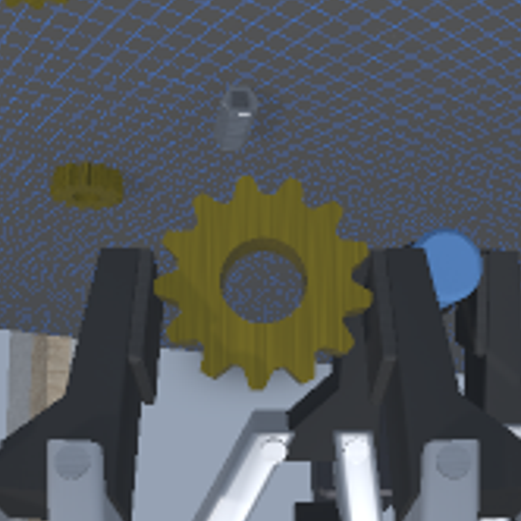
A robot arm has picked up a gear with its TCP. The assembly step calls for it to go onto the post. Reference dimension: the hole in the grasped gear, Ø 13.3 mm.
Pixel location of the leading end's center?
(263, 290)
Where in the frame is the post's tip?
(447, 263)
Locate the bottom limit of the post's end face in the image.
(449, 294)
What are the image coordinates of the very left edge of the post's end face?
(417, 263)
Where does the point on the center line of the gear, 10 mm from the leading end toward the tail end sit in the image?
(263, 280)
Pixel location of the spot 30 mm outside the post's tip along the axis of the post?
(503, 223)
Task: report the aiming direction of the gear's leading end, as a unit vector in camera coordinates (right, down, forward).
[0.00, 0.19, 0.98]
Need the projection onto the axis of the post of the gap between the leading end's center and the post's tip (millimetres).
0 mm
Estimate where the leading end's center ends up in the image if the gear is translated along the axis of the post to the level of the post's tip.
(263, 290)
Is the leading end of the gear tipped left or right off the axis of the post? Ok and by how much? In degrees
0°
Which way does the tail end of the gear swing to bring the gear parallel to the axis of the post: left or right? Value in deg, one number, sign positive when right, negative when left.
0
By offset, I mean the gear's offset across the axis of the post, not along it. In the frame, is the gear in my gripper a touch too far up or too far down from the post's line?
down
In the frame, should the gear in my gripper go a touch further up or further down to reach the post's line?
up
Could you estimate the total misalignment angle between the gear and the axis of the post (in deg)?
0°
